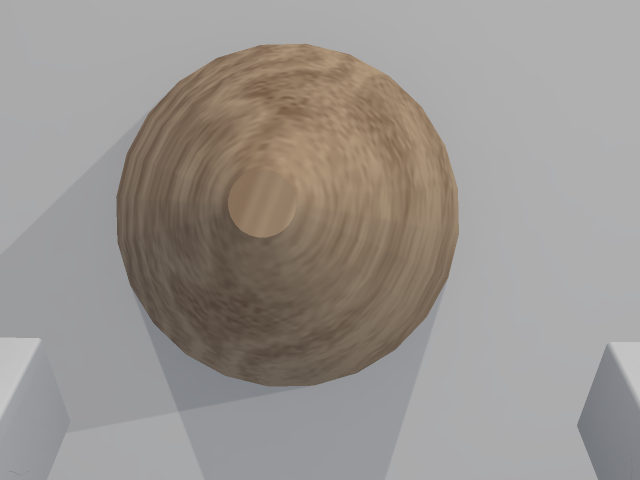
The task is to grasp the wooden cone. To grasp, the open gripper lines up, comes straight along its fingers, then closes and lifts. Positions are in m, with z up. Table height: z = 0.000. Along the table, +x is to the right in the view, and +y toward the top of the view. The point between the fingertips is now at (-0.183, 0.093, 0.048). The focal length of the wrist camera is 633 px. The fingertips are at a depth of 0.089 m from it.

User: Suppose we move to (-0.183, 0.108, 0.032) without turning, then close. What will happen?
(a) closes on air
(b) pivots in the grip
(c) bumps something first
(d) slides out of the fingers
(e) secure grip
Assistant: d

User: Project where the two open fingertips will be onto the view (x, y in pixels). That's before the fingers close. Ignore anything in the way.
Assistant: (92, 269) and (547, 272)

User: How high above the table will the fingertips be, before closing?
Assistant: 0.032 m
